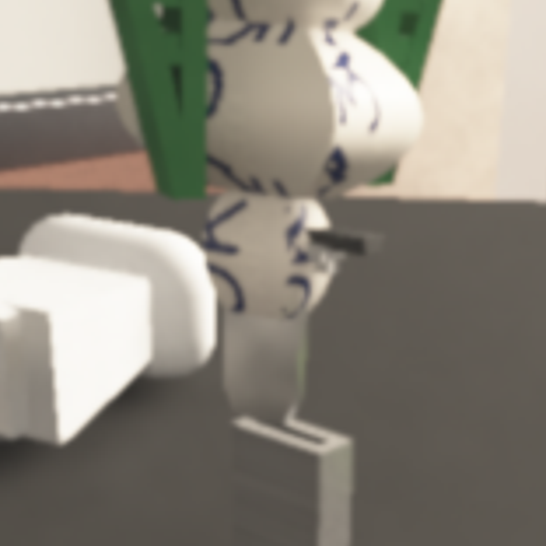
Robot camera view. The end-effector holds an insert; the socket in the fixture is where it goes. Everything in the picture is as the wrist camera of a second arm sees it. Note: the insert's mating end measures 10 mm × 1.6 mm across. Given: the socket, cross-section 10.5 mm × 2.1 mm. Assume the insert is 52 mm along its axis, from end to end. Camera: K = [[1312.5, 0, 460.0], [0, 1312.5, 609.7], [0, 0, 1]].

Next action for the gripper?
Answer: Tilt the insert's upper end 6° towards the camera, pivoting on its leading end. Turn it 9° clockwise, as seen from its upper end. Move the insert 3.5 mm right and 4.2 mm away from the camera. Then guide it straight in.
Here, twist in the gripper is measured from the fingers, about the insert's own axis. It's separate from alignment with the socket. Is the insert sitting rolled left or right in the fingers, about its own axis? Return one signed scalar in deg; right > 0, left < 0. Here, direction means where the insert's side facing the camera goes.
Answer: 25
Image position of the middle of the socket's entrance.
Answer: (291, 431)
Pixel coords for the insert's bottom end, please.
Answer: (262, 420)
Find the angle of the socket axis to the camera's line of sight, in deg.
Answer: 69
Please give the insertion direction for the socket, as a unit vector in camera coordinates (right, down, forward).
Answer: [-0.07, 0.88, 0.47]
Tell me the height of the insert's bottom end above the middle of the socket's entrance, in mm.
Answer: 2.8
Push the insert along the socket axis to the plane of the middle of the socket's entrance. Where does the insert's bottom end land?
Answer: (262, 443)
